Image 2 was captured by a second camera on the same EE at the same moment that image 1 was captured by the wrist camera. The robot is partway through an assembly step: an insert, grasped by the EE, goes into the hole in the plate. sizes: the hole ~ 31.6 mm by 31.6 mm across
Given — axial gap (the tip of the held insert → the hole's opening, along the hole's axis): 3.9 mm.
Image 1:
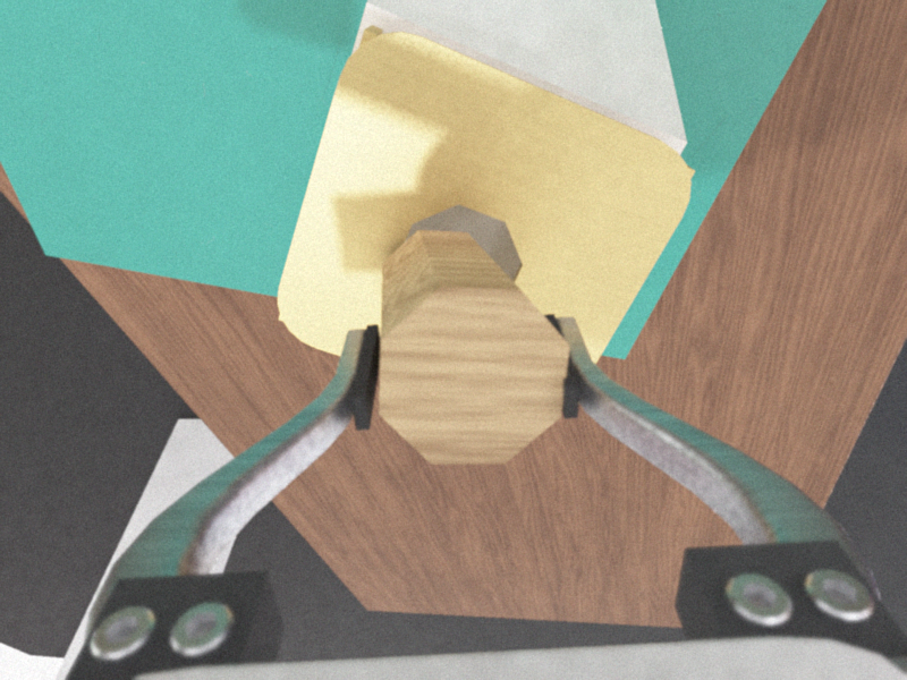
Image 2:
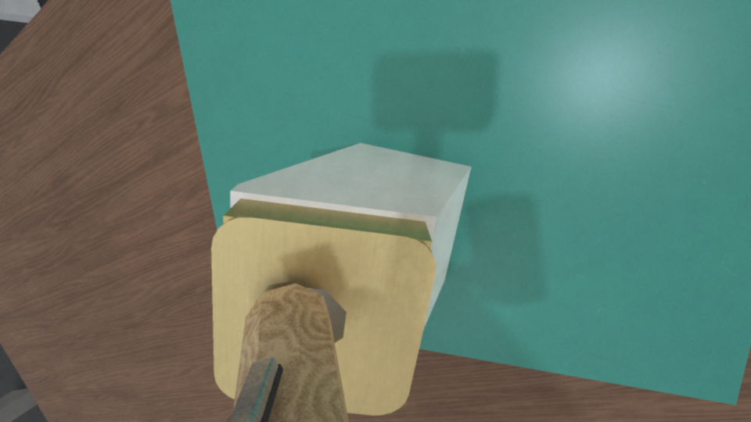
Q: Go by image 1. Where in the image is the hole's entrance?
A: (459, 266)

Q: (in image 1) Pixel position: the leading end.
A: (439, 289)

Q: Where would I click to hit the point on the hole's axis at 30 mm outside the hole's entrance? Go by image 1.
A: (462, 317)

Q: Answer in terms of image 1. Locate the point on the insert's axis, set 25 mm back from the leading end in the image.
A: (448, 313)

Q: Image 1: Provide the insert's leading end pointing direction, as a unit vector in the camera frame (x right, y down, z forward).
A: [-0.10, -0.30, 0.95]

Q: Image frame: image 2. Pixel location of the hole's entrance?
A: (306, 320)

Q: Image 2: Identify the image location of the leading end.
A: (289, 318)

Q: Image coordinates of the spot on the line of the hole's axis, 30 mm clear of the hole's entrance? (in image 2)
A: (291, 377)

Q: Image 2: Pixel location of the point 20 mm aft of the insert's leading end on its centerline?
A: (290, 355)

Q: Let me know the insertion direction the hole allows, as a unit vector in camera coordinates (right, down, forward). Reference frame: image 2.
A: [0.00, -0.36, 0.93]

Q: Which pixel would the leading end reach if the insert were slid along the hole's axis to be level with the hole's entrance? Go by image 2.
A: (291, 312)

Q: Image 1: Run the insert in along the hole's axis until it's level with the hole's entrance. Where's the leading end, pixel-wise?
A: (439, 283)

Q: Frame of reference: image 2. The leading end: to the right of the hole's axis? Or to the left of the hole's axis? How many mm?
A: 6.9 mm left

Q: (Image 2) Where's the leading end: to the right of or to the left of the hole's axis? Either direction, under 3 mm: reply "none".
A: Left

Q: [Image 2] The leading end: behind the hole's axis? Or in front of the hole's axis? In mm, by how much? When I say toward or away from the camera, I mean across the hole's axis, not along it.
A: 2.0 mm in front

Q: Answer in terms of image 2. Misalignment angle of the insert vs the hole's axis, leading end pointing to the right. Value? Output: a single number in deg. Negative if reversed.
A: -12.8

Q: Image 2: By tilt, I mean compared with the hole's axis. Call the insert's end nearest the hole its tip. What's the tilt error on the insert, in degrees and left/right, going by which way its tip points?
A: 12.8° left

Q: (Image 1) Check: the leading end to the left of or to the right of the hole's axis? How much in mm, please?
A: 5.4 mm left

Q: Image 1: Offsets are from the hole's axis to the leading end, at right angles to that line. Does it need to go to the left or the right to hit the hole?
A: right
